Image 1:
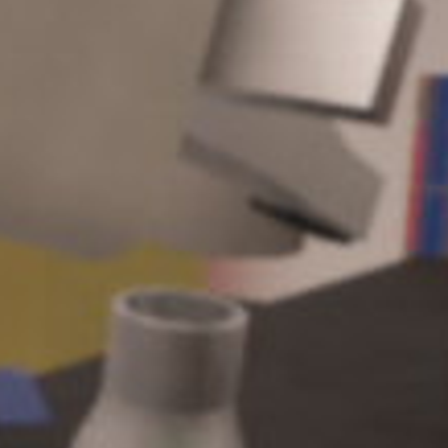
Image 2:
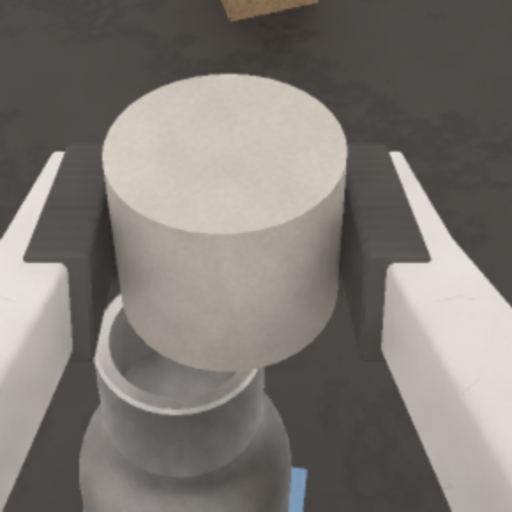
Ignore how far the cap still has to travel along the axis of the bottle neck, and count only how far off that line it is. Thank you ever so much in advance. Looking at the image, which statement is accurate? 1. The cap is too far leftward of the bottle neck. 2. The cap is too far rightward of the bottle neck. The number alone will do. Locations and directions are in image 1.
2

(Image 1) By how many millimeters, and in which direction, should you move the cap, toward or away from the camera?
6 mm away from the camera

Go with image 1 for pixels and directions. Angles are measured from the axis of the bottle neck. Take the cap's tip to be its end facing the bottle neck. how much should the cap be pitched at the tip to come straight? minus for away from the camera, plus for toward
-2°

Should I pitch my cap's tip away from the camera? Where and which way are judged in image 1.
Yes.

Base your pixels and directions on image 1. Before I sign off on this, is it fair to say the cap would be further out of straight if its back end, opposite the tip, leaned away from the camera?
Yes
